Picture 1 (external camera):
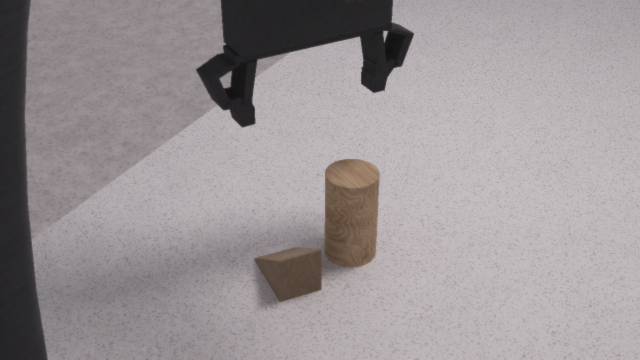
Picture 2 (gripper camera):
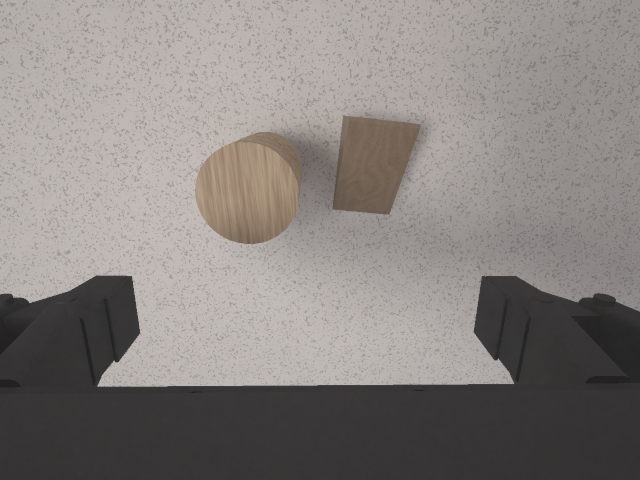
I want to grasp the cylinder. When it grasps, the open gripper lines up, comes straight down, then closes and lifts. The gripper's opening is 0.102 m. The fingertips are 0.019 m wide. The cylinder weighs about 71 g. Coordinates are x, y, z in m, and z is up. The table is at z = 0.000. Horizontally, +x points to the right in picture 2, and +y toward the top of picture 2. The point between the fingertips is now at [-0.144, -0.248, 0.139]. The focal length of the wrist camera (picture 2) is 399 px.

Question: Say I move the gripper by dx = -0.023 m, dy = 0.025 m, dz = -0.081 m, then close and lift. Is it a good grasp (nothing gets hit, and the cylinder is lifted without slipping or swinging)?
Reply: Yes.
